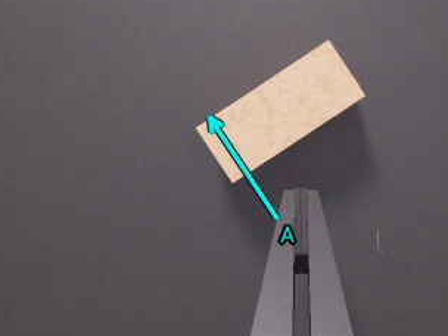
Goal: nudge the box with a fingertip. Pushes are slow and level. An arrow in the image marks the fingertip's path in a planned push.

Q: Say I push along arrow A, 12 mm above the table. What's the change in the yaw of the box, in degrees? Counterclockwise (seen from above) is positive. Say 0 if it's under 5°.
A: -42
